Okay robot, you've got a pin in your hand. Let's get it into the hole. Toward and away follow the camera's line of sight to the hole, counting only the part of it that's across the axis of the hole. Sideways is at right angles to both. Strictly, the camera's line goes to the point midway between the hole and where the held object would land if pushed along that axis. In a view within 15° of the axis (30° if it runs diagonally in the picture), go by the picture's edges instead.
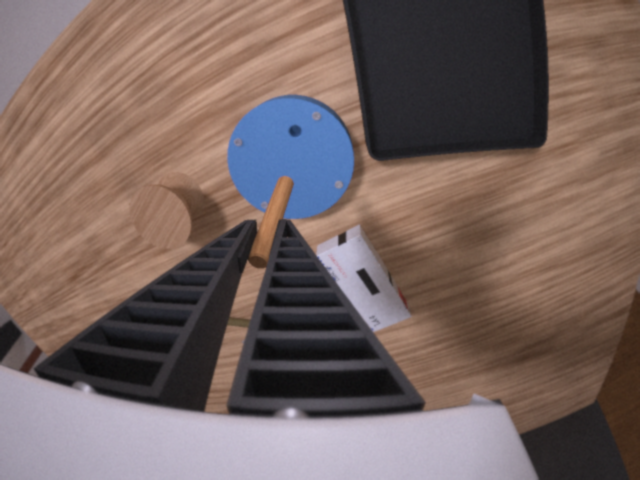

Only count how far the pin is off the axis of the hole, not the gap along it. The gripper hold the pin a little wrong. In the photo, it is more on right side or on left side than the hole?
Right side
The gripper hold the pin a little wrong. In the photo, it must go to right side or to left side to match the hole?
Left side
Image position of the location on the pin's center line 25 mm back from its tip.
(275, 211)
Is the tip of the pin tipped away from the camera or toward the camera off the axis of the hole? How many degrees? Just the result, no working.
11° toward
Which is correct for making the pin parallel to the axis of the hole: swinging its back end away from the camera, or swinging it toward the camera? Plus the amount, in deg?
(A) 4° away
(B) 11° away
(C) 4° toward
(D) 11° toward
D
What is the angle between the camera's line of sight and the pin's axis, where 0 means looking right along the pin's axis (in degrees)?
34
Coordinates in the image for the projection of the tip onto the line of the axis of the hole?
(273, 171)
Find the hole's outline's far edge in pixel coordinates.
(292, 136)
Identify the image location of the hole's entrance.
(295, 131)
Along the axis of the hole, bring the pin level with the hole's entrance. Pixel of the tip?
(303, 139)
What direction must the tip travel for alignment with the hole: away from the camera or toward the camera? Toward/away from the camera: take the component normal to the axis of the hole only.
toward
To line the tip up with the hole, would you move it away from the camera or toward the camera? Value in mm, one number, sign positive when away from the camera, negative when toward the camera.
-2.9
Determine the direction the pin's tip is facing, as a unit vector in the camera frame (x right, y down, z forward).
[0.11, -0.67, 0.73]
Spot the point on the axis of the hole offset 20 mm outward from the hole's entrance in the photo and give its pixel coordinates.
(291, 137)
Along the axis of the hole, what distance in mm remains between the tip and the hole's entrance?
Unclear at this size: roughly 86 to 112 mm. A closer look would help.
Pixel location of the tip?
(285, 182)
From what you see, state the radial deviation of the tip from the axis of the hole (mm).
8.9
